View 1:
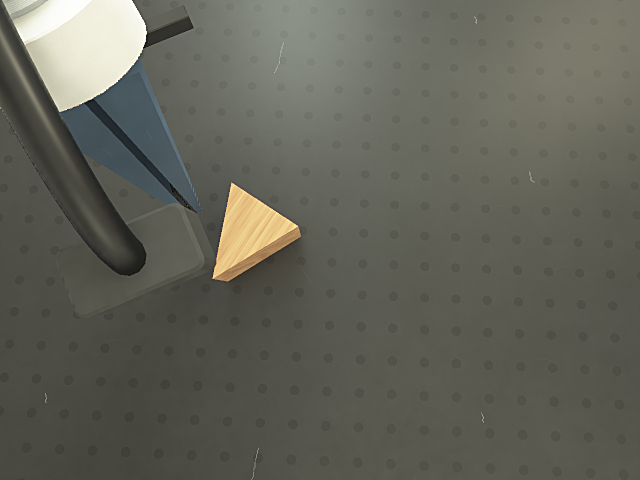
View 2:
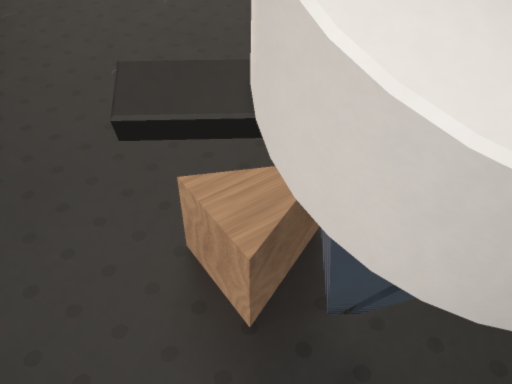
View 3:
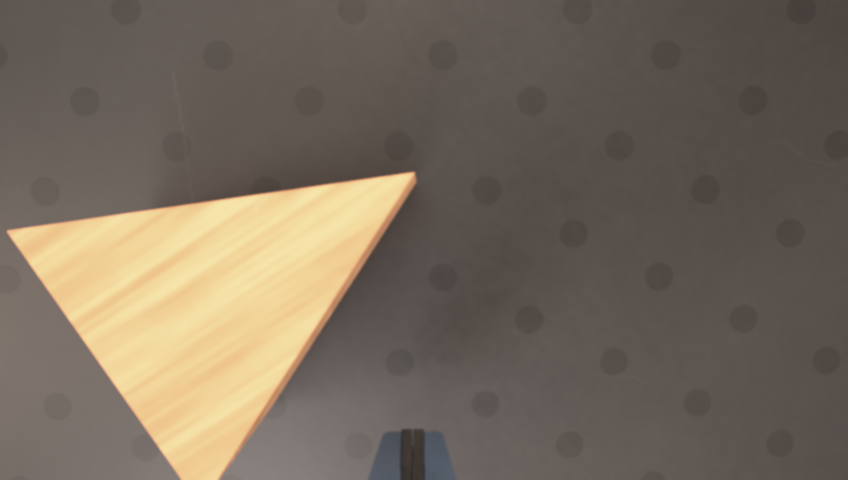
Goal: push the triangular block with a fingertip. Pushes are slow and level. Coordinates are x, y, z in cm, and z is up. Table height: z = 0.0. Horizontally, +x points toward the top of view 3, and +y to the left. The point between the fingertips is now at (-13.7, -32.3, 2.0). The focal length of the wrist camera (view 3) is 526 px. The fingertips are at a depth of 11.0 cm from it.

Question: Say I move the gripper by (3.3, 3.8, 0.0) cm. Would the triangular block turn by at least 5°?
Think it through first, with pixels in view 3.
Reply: The push goes from (413, 447) to (225, 292).
In view 3, it goes mostly left.
The center of mass is at (250, 284).
The push's line passes below the center of mass.
Pushing left, below the center of mass, turns it clockwise.
Answer: Yes
